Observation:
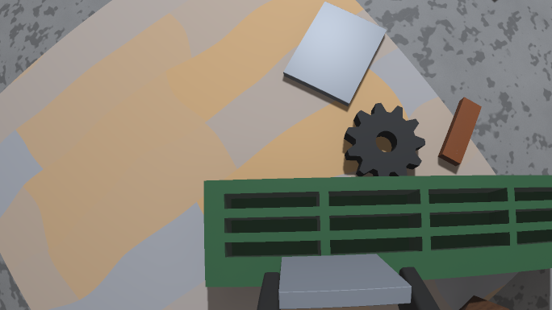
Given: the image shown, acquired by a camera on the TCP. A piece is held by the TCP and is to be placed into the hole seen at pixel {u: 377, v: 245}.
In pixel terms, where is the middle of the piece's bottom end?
[329, 261]
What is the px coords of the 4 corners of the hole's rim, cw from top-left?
[330, 240], [422, 236], [422, 251], [330, 255]
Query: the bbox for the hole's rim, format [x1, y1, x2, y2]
[330, 236, 422, 255]
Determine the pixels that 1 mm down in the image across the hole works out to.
1.9
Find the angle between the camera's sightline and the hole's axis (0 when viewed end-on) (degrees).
12
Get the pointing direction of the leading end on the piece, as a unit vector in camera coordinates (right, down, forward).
[0.00, -0.06, 1.00]
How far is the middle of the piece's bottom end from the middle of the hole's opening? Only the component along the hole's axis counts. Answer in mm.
Hard to tell from nearly end-on: probably 0 to 5 mm. A side view would help.
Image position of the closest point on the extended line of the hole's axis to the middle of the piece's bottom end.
[378, 246]
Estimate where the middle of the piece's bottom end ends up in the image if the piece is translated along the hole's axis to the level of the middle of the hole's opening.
[329, 261]
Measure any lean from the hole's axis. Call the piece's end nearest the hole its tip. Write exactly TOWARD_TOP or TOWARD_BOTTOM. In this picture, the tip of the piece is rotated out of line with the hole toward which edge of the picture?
TOWARD_TOP
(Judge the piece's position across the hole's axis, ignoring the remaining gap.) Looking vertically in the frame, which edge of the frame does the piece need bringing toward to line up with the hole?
The top edge
